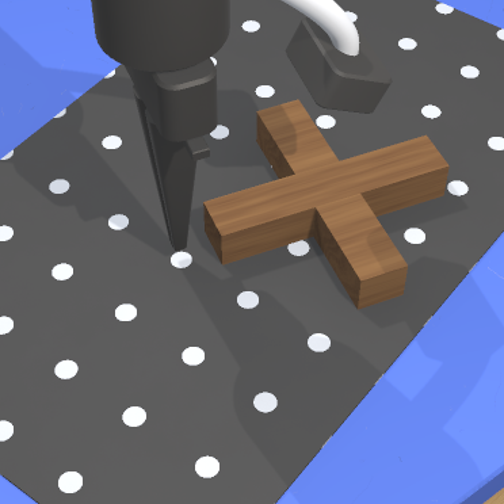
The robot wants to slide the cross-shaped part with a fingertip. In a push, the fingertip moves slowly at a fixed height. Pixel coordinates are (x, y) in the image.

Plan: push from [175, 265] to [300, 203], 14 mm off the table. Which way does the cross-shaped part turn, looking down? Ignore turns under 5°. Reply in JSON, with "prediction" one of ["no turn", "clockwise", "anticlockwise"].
{"prediction": "no turn"}
